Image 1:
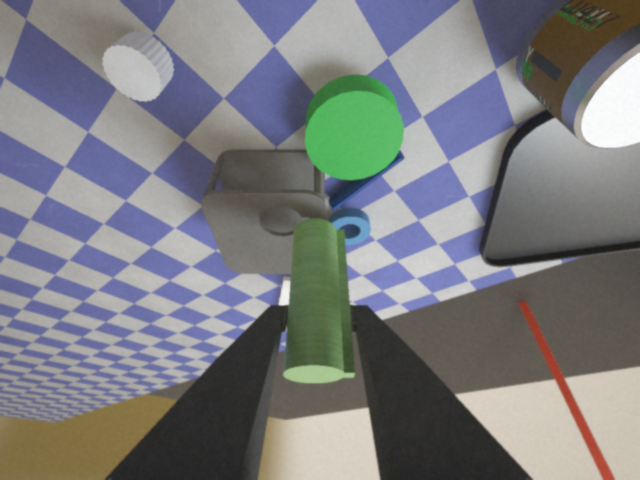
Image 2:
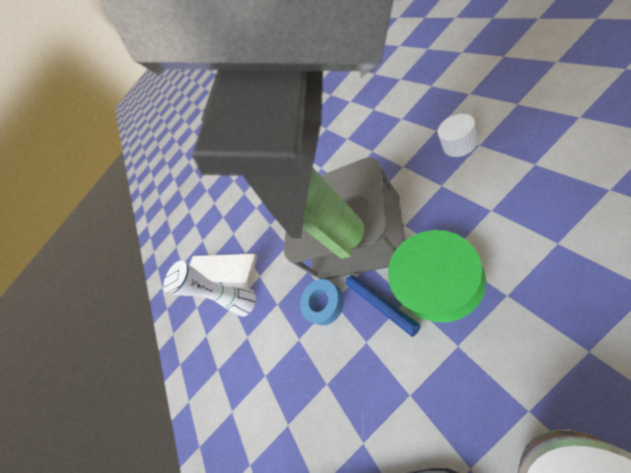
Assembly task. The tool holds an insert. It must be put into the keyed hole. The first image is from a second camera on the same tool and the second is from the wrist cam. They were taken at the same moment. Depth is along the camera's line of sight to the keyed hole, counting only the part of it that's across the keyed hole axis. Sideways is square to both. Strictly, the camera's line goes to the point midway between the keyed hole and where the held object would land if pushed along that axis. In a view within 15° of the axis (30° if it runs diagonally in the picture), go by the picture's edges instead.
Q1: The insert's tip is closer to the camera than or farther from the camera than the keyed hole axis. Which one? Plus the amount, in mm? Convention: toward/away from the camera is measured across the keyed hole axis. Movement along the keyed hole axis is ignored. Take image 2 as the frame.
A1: closer, 19.1 mm
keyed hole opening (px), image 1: (280, 222)
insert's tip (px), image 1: (315, 233)
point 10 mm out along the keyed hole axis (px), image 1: (279, 233)
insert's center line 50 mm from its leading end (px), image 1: (314, 301)
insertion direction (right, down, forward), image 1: [0.00, -0.76, 0.64]
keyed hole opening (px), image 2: (351, 212)
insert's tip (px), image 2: (345, 233)
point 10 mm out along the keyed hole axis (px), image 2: (345, 205)
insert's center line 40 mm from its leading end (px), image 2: (315, 205)
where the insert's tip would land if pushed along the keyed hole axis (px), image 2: (351, 239)
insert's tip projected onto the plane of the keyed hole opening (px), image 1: (315, 222)
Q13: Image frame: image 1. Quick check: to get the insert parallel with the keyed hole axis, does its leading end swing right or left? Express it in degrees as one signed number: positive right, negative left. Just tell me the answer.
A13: 0
